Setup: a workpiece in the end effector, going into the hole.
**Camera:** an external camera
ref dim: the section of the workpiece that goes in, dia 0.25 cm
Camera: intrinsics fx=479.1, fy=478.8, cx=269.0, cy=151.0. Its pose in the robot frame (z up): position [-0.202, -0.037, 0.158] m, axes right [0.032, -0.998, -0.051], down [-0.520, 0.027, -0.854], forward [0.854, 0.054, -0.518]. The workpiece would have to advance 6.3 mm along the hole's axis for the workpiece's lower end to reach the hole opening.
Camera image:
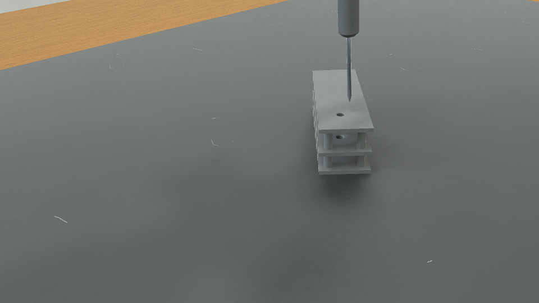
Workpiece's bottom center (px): x=349, y=101
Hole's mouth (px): x=340, y=114
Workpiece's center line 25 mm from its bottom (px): x=349, y=60
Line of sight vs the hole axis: 63 degrees
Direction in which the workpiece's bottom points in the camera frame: [0.09, 0.86, 0.50]
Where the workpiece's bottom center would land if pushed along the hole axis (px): x=349, y=111
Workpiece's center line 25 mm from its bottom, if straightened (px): x=351, y=60
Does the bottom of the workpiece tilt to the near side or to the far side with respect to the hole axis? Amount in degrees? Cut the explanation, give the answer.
1 degree to the near side
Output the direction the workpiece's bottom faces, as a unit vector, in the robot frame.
[-0.02, -0.04, -1.00]
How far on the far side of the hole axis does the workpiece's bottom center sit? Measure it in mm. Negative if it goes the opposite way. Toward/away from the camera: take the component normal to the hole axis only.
3.6
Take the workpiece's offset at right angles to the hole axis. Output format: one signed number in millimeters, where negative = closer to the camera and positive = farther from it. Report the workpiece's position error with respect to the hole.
3.6
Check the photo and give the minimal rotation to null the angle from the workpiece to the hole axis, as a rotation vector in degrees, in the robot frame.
[2, -1, 0]
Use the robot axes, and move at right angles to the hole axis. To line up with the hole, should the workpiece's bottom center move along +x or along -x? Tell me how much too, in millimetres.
3.0 mm -x
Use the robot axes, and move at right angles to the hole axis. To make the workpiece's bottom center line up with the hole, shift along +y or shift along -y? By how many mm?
5.4 mm +y
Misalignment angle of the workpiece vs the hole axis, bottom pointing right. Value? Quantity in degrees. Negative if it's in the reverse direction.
3
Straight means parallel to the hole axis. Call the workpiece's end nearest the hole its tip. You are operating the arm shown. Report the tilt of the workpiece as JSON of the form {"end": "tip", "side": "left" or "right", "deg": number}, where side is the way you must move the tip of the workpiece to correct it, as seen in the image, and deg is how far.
{"end": "tip", "side": "left", "deg": 3}
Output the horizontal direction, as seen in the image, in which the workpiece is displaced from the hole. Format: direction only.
right
